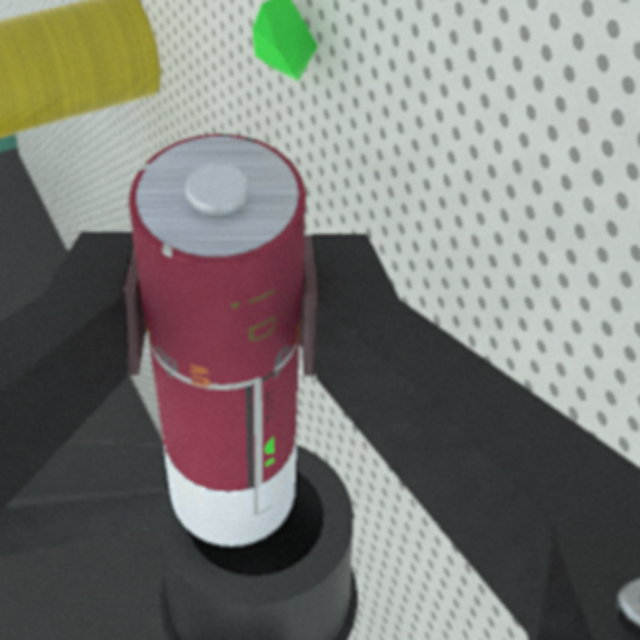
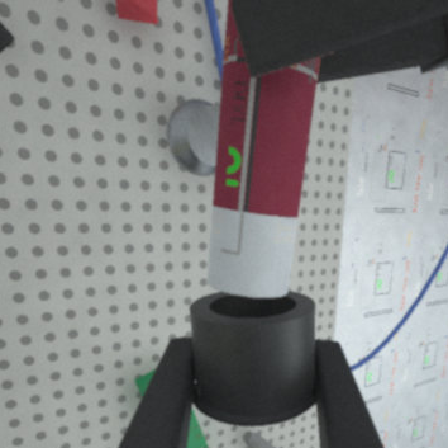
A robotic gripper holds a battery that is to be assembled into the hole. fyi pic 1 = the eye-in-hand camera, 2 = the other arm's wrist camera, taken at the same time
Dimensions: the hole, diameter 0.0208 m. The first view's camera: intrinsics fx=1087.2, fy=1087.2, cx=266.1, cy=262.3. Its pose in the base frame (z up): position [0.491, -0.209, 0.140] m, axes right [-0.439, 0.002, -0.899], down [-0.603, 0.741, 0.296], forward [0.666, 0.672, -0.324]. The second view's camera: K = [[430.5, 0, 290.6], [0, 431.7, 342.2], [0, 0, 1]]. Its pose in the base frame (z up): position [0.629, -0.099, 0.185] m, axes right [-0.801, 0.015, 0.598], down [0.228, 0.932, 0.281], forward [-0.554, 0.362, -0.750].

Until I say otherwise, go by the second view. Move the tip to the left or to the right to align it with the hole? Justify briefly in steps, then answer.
Tip at (247, 287), hole at (253, 304)
Gap along the axis ≈ 4.9 mm
Pushed straight in, it lands at (248, 308)
Its miss has a component of 4.8 px to the left
Scale that way ≈ 4.28 px/mm
Offset = 4.8 / 4.28 = 1.1 mm
Final answer: right
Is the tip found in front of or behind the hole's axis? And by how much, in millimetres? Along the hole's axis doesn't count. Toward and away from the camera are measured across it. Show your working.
The second view: tip at (247, 287), hole at (253, 304)
The first view: tip at (232, 488), hole at (255, 515)
Let g be the gap along the axis, d the offset away from the second view's camera, and s the offset to the right in the second view
s ≈ -1.1 mm
In the second view it looks 3.7 mm out along the axis: 0.96 g + 0.29 d = 3.7
In the first view it looks -3.2 mm across the axis (right is positive): 0.99 d - 0.13 s = -3.2
Solving: g = 4.9 mm, d = -3.4 mm
Final answer: in front, 3.4 mm
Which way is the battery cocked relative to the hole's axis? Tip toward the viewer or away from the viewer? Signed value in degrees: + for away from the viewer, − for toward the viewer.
-2
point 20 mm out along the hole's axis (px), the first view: (252, 431)
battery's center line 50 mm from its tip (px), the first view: (222, 283)
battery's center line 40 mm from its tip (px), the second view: (269, 87)
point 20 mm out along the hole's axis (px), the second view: (249, 216)
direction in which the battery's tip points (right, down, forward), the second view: [-0.14, 0.93, 0.33]
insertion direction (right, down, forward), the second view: [0.00, 0.93, 0.38]
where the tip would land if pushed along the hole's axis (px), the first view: (234, 507)
